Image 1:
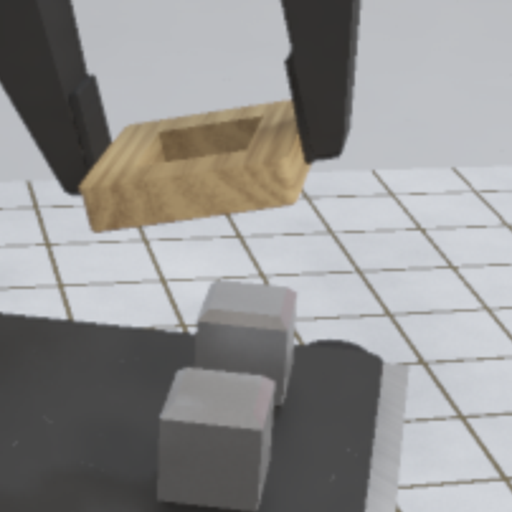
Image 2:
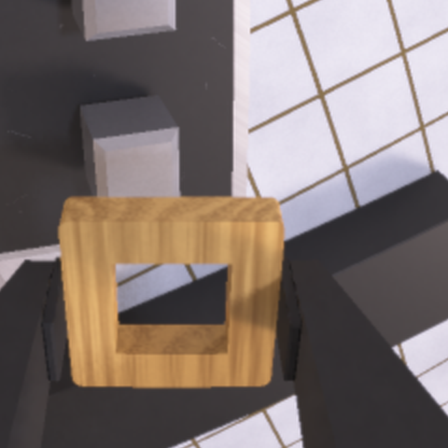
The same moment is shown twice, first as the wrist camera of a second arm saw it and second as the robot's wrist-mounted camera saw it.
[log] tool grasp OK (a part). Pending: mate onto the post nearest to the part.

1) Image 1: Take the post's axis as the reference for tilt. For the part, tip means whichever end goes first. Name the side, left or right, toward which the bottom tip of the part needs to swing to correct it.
left

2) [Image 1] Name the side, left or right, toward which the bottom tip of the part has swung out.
right

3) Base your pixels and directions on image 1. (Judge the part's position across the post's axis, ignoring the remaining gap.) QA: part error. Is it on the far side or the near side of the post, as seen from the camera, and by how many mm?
Far side, 1.5 mm

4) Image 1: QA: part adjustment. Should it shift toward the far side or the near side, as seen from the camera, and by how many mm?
Near side, 1.5 mm

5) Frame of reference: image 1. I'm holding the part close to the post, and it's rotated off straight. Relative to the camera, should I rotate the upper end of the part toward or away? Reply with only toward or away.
toward

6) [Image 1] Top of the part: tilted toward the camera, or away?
Away

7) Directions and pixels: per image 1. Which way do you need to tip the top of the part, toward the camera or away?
toward

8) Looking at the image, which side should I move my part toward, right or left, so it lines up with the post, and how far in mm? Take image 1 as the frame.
Right, 3.1 mm

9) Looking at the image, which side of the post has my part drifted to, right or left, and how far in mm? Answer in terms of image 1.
Left, 3.1 mm

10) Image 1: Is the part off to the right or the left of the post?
It's off to the left.
